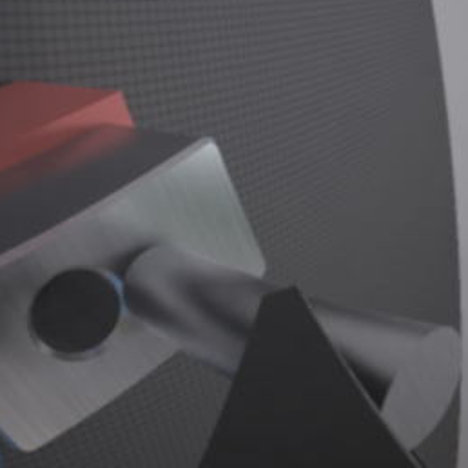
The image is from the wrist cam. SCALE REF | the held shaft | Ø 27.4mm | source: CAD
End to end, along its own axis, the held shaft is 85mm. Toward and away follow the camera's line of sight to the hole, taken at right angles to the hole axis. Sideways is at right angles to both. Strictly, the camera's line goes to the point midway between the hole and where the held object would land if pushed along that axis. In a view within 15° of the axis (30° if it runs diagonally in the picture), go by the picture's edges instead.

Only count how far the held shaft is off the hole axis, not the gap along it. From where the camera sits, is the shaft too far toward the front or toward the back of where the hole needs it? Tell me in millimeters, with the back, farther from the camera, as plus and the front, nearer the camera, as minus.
+15.2 mm

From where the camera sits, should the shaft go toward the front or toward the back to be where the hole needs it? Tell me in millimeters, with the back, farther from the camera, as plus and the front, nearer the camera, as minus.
-15.2 mm

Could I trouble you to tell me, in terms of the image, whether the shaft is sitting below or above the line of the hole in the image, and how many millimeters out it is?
Above, 21.2 mm

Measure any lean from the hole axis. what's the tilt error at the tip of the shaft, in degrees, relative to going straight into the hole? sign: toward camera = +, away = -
-5°

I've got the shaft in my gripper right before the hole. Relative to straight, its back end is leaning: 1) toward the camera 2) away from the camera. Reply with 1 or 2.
1

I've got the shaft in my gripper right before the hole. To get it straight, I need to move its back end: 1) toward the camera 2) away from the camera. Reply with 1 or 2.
2

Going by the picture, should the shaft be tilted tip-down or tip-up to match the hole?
tip-down

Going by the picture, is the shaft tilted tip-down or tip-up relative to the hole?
tip-up

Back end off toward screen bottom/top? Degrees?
Toward screen bottom, 3°
